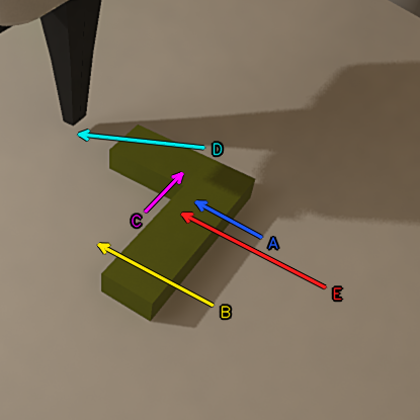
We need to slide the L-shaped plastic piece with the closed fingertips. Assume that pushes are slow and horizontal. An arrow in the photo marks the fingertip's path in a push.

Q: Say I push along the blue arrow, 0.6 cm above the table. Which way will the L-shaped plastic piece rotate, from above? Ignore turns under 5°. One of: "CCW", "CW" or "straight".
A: CCW
